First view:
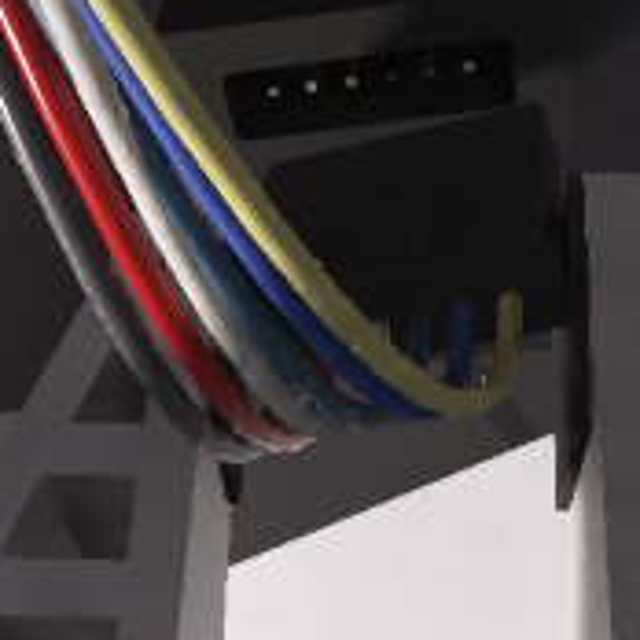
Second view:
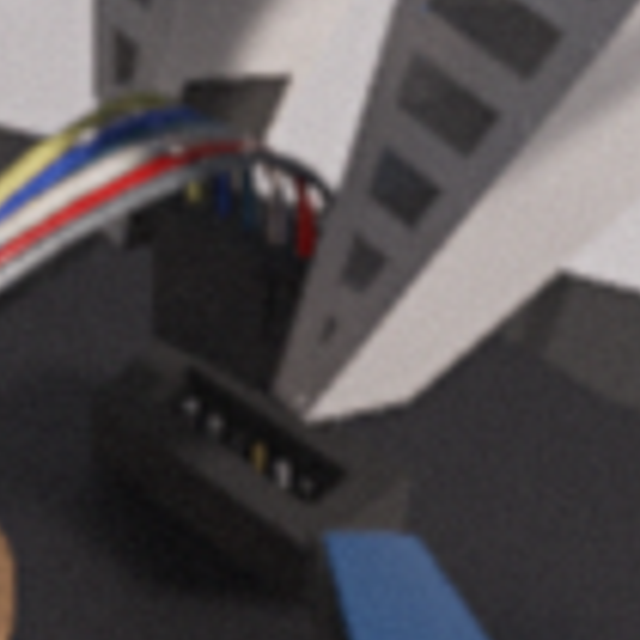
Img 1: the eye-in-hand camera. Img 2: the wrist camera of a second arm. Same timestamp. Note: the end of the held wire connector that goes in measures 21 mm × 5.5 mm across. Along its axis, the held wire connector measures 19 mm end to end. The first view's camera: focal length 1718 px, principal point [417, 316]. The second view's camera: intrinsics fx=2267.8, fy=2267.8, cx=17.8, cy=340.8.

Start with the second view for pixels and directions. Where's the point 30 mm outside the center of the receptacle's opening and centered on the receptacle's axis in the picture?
[260, 199]

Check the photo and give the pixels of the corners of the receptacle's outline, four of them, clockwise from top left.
[145, 393], [188, 361], [353, 473], [310, 508]

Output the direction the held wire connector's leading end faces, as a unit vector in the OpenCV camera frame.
[0.02, 0.66, 0.75]

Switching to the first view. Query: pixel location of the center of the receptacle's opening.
[371, 90]

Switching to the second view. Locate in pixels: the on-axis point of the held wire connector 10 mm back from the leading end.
[259, 297]

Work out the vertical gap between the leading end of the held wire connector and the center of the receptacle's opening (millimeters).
4.9

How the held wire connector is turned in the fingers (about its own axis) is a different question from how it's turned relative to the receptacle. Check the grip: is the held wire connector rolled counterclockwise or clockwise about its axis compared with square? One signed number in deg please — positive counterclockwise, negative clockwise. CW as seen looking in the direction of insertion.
18

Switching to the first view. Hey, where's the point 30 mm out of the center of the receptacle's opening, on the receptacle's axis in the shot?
[374, 362]

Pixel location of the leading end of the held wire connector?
[412, 161]

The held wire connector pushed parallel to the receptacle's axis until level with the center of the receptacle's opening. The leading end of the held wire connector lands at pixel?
[410, 123]

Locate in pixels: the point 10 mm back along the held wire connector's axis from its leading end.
[406, 241]

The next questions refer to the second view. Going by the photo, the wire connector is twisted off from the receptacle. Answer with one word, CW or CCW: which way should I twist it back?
CW

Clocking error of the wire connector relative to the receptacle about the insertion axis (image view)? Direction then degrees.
CCW 9 deg

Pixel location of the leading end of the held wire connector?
[253, 366]

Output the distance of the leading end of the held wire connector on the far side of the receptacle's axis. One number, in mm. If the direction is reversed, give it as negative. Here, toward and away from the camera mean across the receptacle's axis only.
4.3

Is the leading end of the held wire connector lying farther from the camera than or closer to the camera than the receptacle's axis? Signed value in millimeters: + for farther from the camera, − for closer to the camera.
4.3

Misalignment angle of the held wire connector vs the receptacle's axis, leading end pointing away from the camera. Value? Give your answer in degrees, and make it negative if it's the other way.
4

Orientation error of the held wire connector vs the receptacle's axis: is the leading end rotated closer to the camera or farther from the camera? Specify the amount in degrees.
4° farther

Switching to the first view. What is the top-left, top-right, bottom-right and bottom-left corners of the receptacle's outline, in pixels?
[219, 74], [511, 36], [519, 106], [236, 142]

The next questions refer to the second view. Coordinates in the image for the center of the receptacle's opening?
[247, 432]

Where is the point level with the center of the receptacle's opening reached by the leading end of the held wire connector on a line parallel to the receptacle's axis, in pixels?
[251, 401]

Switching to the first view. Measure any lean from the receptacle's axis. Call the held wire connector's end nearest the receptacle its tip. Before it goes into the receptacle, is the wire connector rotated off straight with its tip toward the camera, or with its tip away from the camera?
It's rotated with its tip away from the camera.
